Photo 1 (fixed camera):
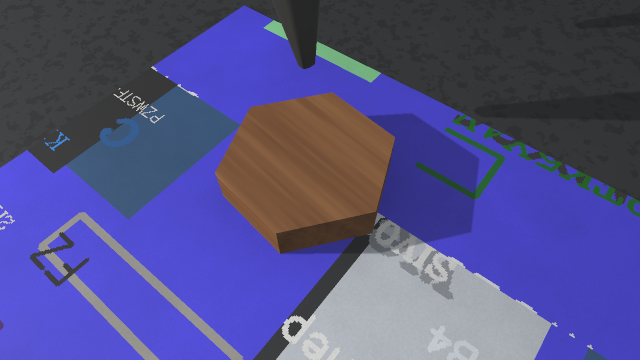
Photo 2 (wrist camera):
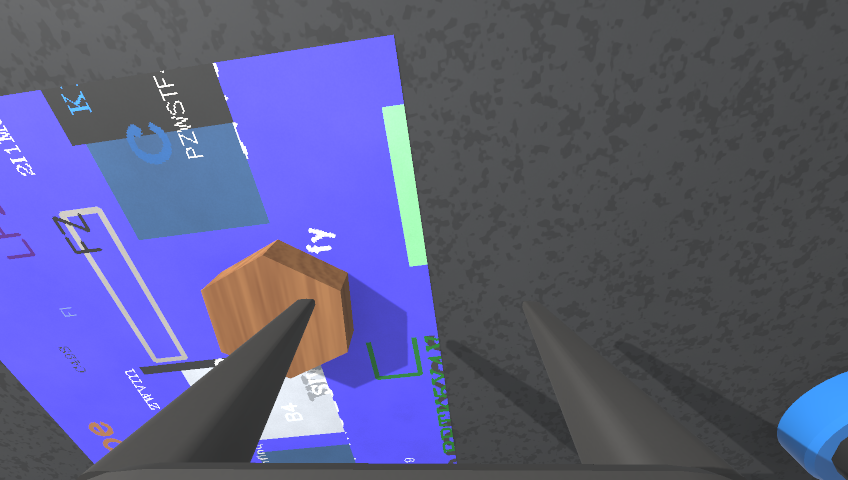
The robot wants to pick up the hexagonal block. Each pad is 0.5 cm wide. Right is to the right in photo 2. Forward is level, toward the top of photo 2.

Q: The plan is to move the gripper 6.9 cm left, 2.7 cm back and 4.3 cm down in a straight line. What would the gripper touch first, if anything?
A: The hexagonal block
